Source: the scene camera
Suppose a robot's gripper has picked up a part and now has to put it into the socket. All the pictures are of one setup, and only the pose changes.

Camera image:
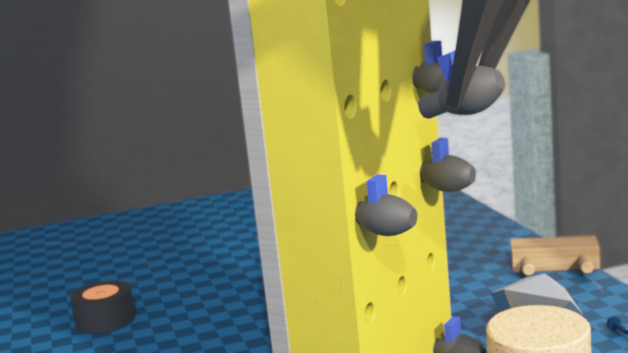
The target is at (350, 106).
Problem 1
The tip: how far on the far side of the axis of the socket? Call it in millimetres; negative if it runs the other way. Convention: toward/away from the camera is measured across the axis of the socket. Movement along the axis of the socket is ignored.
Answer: -5.2
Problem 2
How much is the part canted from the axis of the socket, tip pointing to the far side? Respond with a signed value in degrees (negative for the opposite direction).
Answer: 4

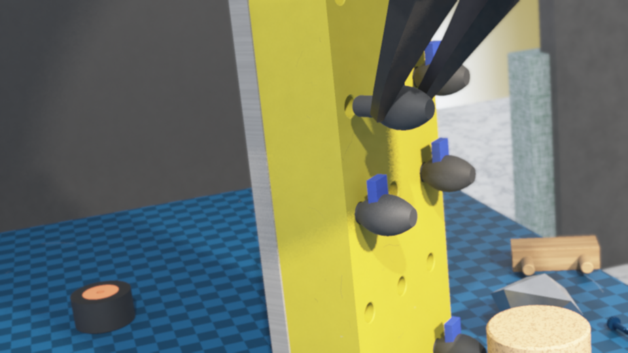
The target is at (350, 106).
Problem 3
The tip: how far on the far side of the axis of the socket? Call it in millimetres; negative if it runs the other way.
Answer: -4.8
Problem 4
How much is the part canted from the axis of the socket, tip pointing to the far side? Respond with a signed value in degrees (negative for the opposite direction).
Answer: 5

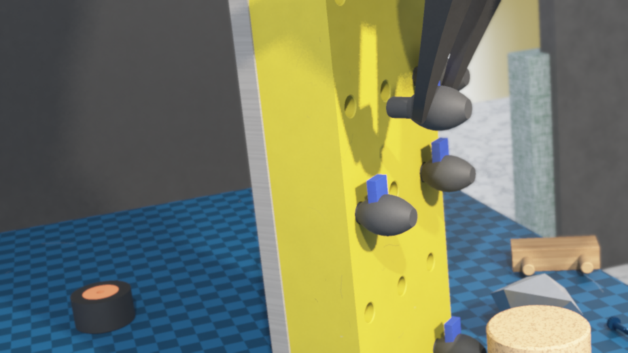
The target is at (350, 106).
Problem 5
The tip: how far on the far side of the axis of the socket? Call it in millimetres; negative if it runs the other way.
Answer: 0.0
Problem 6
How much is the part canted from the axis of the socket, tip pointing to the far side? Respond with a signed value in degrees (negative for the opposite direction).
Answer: 0

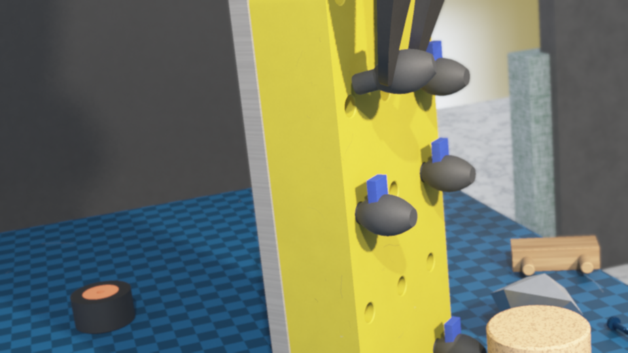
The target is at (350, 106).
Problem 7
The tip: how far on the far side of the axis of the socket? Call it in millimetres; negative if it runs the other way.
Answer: -1.6
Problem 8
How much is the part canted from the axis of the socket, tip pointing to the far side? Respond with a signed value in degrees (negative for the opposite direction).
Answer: -14

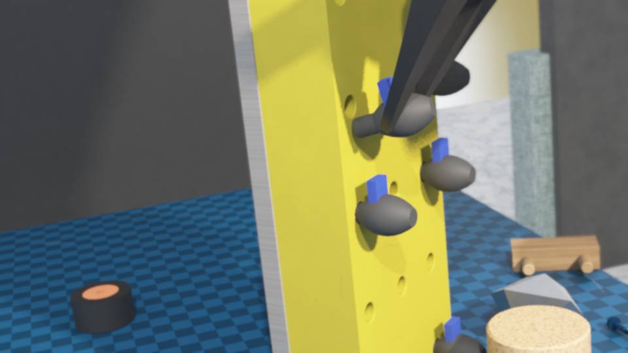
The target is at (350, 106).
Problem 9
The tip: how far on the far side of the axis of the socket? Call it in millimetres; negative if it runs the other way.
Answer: 2.1
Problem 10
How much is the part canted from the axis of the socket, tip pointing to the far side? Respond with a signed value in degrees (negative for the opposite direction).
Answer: -12

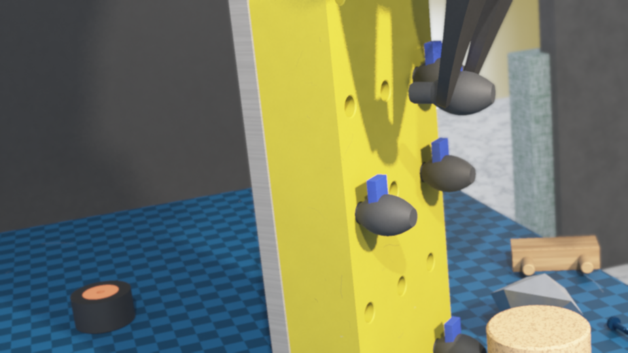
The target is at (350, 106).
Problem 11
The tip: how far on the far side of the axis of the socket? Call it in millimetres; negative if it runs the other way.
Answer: 7.7
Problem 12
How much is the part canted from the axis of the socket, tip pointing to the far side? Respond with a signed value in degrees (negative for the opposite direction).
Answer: -8

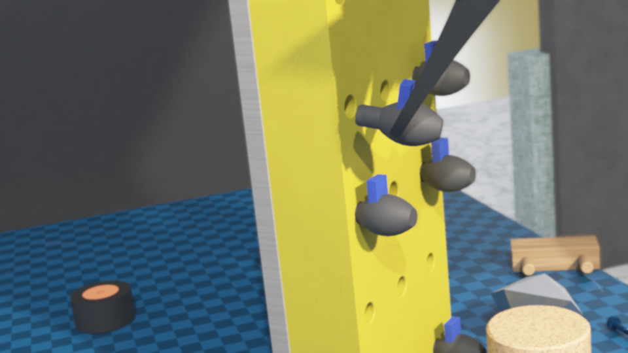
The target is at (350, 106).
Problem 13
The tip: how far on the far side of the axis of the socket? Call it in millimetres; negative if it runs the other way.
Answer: -9.8
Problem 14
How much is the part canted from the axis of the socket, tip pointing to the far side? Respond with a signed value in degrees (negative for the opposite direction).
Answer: -19

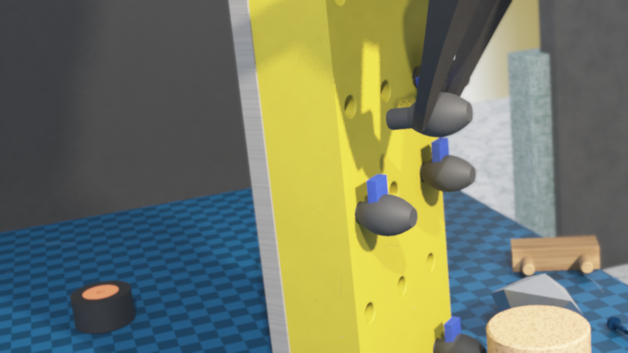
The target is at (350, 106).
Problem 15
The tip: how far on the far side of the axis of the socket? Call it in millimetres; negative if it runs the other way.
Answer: 0.4
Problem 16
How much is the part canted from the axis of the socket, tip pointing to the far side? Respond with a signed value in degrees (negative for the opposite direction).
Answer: -4
